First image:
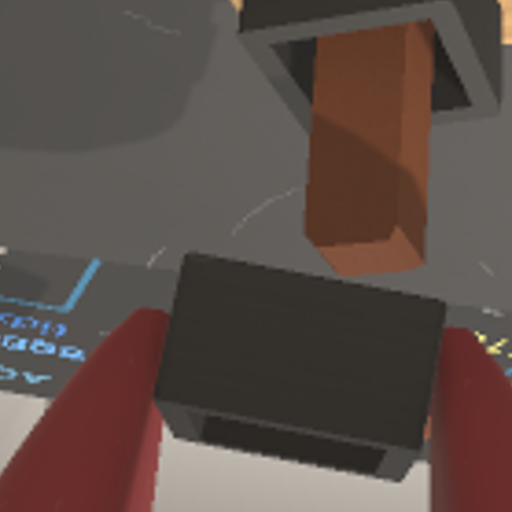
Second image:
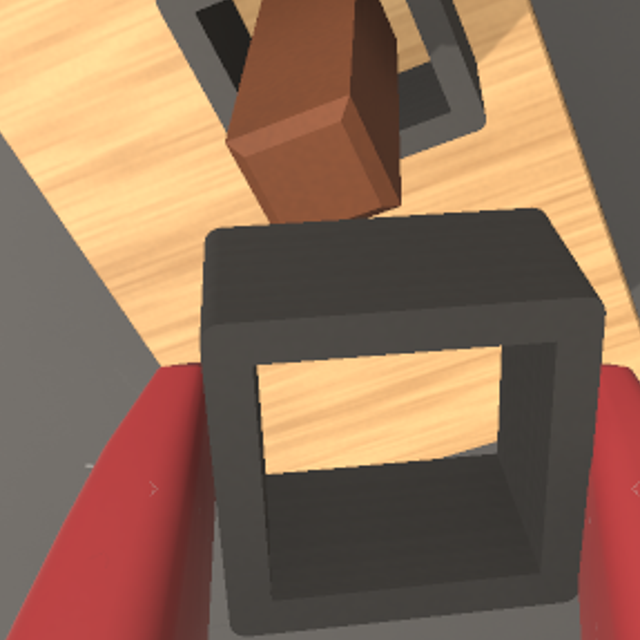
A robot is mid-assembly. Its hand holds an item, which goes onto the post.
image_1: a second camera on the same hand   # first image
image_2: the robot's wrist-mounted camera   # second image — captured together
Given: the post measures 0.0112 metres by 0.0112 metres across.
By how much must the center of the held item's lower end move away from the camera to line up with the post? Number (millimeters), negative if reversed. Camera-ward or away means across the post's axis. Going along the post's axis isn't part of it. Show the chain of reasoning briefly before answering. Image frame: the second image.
The second image: leading end at (381, 364), post at (314, 182)
The first image: leading end at (314, 308), post at (364, 259)
Let g be the gap along the axis, d the offset away from the second image's camera, and s the offset to the right in the second image
s ≈ 6.2 mm
In the second image it looks 13.8 mm out along the axis: 0.5 g + 0.87 d - 0.06 s = 13.8
In the first image it looks 5.4 mm out along the axis: 0.91 g - 0.4 d - 0.04 s = 5.4
Solving: g = 10.7 mm, d = 10.2 mm
=> -10.2

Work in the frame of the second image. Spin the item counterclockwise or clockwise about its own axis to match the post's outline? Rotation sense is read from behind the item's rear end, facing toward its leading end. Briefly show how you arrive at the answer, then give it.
Across its leading end, its midline runs from (218, 377) to (538, 351)
Matched to the post, that would run from (235, 427) to (530, 299)
So it's rolled about 22° clockwise
=> Counterclockwise

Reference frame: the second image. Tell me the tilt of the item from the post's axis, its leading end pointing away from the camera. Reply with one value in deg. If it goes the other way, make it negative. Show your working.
If it were straight, the item would be seen about 39° from end-on
It's seen about 32° from end-on
Its rear end leans 39 - 32 = 7° towards the camera, so its leading end points away from the camera
=> 7

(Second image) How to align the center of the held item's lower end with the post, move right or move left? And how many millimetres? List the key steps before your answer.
Leading end at (381, 364), post at (314, 182)
Gap along the axis ≈ 10.7 mm
Pushed straight on, it lands at (381, 287)
Its miss has a component of 72.1 px right
Scale that way ≈ 11.68 px/mm
Offset = 72.1 / 11.68 = 6.2 mm
=> 6.2 mm left
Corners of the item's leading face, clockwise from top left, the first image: (183, 249), (449, 300), (423, 357), (202, 314)
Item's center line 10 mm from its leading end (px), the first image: (295, 399)
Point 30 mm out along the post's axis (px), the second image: (287, 432)
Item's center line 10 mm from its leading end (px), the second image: (398, 436)
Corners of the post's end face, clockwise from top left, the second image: (244, 157), (340, 120), (381, 206), (289, 239)
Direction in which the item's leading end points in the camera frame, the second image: [-0.13, -0.46, 0.88]
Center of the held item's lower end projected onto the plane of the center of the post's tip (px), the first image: (320, 216)

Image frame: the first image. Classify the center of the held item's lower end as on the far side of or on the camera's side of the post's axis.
Camera's side

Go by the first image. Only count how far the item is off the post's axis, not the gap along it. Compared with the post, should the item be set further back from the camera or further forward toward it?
Further back
